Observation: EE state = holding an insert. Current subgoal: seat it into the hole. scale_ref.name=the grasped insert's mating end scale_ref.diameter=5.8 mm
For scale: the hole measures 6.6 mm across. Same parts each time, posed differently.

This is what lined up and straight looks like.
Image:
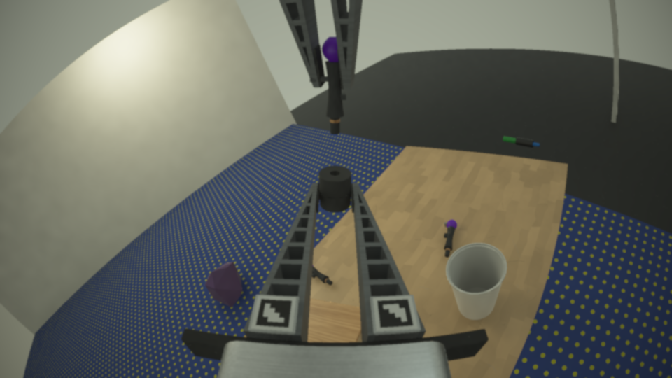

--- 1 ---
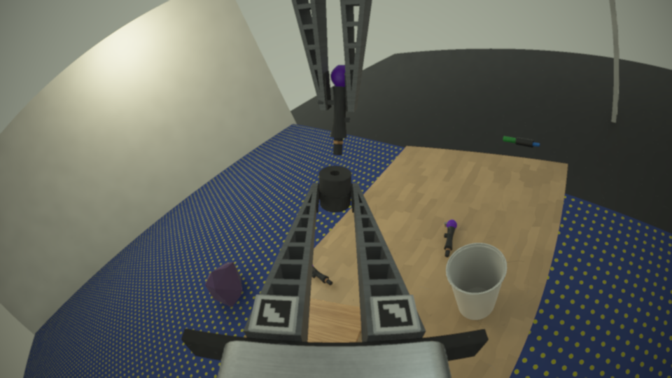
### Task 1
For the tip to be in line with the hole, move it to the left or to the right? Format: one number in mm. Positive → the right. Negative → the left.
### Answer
-2
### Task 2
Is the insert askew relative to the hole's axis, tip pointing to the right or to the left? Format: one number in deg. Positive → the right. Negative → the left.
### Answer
-3
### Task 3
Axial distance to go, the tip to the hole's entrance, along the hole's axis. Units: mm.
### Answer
11 mm
